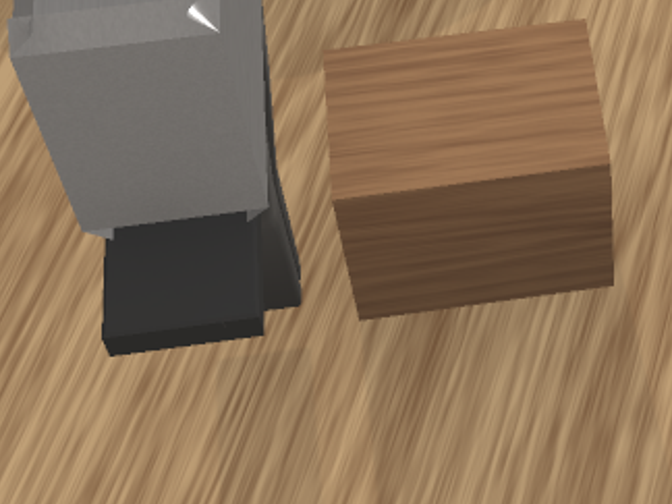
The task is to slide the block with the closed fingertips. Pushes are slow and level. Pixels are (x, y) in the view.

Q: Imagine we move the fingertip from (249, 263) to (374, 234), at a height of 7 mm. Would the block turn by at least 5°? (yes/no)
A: no
